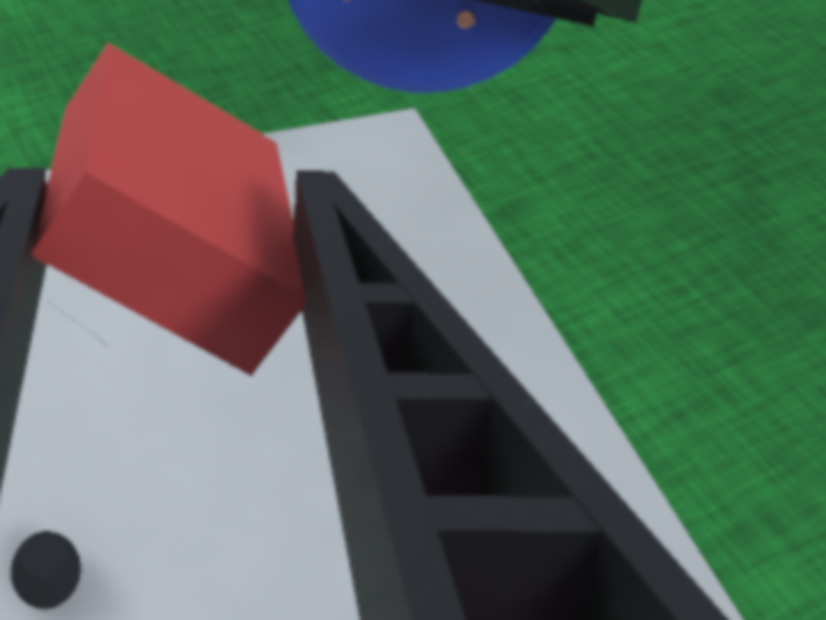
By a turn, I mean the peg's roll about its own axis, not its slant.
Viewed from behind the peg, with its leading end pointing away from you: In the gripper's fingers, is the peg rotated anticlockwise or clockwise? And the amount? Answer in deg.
32° clockwise
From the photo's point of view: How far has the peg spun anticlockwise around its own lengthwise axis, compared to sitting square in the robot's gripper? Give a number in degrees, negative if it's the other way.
-32
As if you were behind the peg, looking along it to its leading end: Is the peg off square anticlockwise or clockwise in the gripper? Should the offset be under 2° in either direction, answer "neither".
Clockwise
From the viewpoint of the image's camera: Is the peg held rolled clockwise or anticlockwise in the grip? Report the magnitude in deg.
32° clockwise
